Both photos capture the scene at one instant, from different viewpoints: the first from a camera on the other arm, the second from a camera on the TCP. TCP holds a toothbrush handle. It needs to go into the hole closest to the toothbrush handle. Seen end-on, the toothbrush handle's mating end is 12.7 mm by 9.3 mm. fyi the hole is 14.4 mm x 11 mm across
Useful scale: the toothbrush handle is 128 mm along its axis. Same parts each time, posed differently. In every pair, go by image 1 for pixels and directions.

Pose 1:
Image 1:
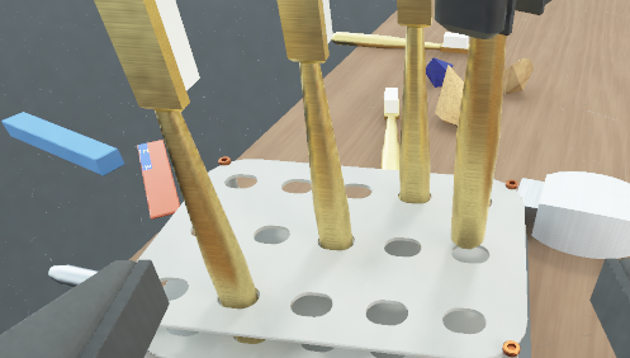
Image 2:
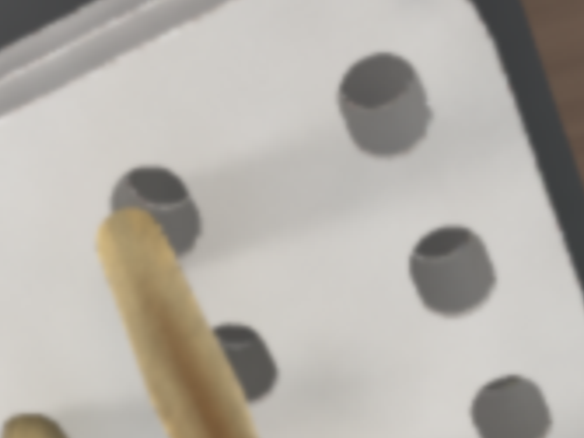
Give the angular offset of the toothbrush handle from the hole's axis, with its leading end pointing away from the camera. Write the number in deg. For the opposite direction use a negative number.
+11
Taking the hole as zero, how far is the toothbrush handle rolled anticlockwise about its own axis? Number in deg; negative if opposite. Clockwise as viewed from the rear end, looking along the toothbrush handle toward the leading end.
-1
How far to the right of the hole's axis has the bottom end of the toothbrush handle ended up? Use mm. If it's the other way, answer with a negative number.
-2
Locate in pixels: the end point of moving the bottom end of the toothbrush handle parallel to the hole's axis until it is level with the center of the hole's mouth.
(466, 244)

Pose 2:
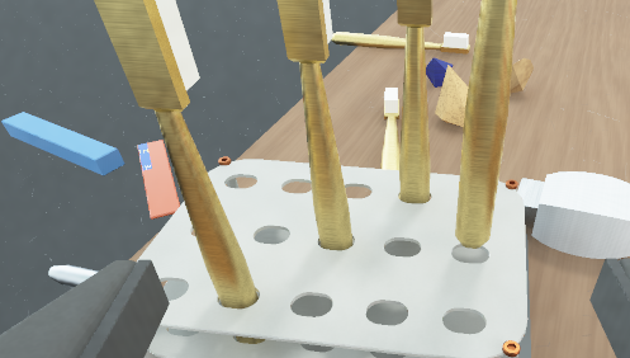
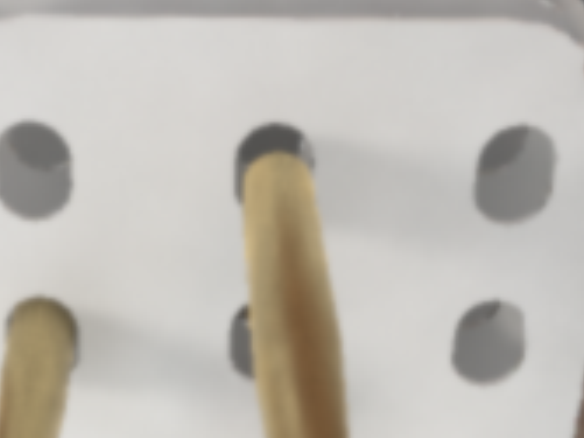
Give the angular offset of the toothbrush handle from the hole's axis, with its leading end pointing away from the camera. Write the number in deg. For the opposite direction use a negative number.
0
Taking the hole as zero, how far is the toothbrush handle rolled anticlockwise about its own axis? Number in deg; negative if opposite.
0
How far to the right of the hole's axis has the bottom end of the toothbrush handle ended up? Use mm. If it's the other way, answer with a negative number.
0
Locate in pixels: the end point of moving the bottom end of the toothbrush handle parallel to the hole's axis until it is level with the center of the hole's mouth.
(470, 253)
